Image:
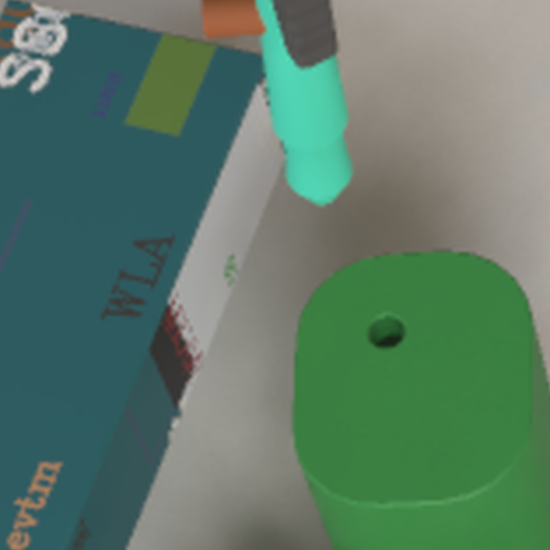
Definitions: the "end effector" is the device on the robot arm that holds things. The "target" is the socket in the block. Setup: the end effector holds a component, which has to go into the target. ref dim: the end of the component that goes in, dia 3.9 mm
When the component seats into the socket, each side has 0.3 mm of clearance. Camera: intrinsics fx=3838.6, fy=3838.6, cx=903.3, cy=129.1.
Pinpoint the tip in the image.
(322, 190)
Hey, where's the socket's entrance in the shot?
(386, 331)
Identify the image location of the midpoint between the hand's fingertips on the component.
(287, 13)
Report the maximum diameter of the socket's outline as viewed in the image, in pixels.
37 px
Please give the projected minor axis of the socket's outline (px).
32 px
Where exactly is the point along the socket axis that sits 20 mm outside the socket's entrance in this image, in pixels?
(360, 252)
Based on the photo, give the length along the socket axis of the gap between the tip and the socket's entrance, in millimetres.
23 mm
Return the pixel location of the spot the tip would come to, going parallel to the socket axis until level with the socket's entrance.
(352, 281)
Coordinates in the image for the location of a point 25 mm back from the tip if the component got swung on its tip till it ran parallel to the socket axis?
(285, 80)
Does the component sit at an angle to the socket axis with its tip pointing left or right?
Left
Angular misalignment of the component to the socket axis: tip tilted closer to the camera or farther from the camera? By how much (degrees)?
Farther, 3°
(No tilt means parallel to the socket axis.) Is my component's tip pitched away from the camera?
Yes.
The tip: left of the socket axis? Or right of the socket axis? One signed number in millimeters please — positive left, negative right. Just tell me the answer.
2
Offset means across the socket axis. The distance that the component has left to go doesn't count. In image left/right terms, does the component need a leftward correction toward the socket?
No
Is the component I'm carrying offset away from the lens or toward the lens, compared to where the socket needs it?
It's offset away from the lens.
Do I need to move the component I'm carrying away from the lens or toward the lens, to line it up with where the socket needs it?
I need to move it toward the lens.
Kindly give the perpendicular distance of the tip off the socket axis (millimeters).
8 mm
